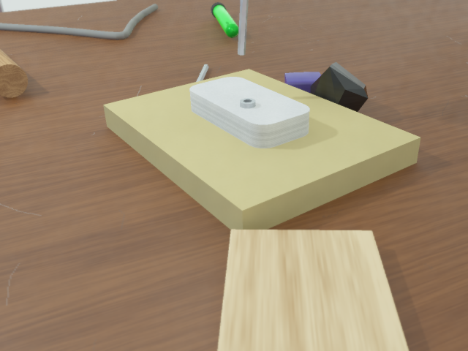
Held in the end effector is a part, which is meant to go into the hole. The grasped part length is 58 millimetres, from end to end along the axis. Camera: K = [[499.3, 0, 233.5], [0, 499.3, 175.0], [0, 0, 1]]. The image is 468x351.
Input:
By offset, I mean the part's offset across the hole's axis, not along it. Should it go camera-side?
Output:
Yes.

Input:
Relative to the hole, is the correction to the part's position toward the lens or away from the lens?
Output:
Toward the lens

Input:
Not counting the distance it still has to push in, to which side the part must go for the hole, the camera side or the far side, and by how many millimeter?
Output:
To the camera side, 33.9 mm.

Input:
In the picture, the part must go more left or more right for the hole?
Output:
More right

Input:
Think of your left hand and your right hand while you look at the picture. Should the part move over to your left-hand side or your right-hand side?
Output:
It should move over to the right-hand side.

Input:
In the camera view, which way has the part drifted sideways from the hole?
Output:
To the left

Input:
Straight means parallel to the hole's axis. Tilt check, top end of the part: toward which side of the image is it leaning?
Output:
Right
